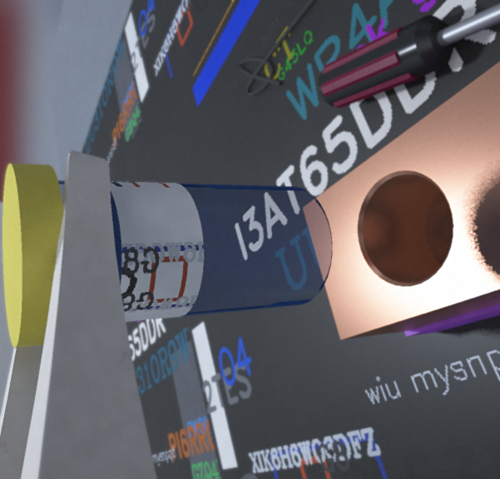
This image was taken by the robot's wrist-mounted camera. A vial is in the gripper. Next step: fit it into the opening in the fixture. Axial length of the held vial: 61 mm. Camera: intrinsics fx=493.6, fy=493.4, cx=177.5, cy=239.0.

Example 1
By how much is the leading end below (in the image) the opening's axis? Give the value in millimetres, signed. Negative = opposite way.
+3.5
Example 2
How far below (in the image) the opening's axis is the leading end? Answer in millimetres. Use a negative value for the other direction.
+3.5
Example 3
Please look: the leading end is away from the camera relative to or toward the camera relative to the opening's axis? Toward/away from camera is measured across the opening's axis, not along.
toward
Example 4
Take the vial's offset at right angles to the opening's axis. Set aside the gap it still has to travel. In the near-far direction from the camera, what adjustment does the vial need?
Move it farther from the camera.
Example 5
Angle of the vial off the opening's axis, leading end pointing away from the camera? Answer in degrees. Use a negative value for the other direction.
0
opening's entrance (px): (400, 228)
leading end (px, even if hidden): (295, 245)
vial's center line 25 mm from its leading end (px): (195, 249)
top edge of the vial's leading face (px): (293, 192)
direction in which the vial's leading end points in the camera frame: [0.91, -0.02, 0.41]
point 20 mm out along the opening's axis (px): (341, 229)
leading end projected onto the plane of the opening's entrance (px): (411, 242)
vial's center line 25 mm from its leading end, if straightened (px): (195, 248)
